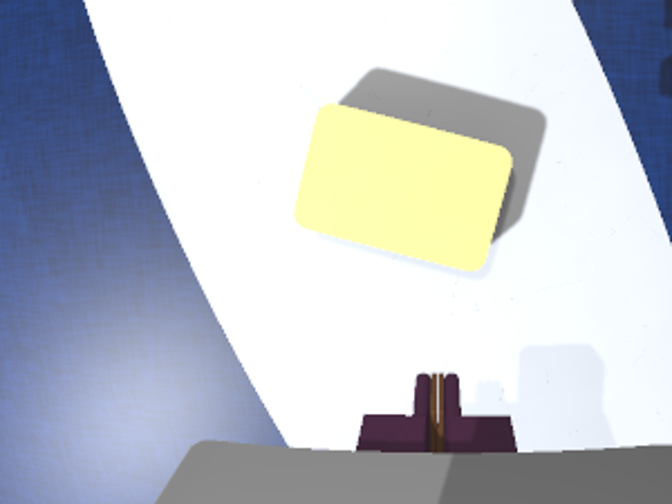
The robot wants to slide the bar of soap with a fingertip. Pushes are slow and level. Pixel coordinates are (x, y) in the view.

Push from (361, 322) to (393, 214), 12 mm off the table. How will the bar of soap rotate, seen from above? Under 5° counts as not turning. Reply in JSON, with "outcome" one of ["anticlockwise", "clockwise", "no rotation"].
{"outcome": "no rotation"}
